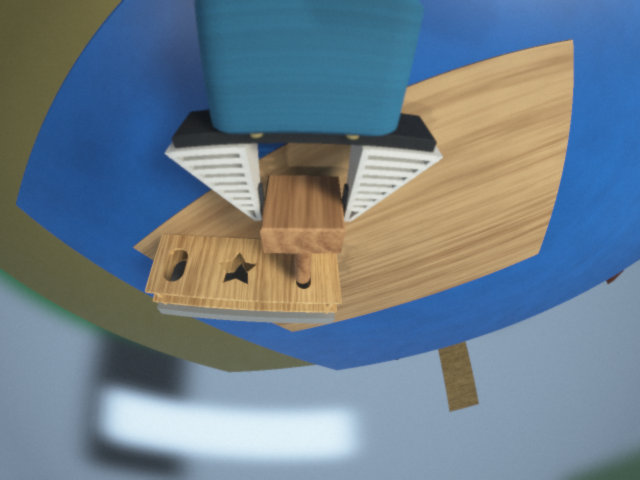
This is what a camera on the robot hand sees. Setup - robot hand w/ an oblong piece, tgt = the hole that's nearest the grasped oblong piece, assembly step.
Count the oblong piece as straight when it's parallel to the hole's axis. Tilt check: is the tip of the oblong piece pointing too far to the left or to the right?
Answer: right
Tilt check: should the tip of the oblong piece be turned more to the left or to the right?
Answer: left
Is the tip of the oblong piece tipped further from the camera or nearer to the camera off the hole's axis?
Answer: Further
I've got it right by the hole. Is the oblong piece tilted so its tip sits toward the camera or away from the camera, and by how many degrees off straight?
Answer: Tip away from the camera, 1.8°
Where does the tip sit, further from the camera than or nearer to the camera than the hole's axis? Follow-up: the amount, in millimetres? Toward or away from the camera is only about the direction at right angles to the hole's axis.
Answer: 0 mm
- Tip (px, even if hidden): (302, 266)
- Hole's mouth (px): (303, 271)
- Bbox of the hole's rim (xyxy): [295, 254, 310, 288]
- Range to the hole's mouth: 19.1 cm
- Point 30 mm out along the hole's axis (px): (308, 246)
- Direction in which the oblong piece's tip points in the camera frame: [-0.06, 0.60, 0.80]
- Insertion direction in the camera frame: [-0.16, 0.61, 0.78]
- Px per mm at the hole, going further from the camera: 1.2
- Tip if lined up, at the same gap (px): (304, 266)
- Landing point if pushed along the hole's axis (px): (301, 271)
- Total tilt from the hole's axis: 5.8 deg
